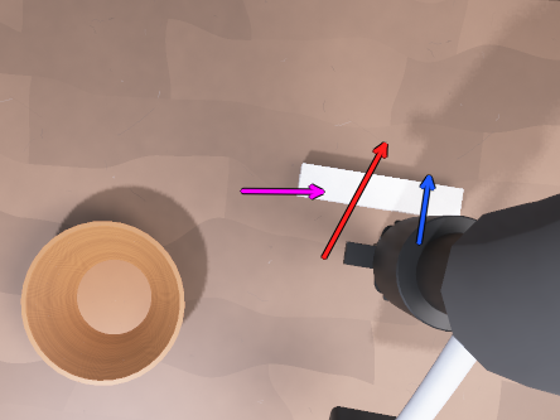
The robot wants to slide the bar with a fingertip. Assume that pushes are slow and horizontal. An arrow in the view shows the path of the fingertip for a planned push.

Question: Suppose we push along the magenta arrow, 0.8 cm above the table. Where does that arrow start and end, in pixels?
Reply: From (242, 191) to (321, 191)

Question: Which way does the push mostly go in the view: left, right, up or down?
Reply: right

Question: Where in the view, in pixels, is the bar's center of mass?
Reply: (378, 192)

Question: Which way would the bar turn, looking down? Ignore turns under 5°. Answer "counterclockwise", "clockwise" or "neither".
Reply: neither
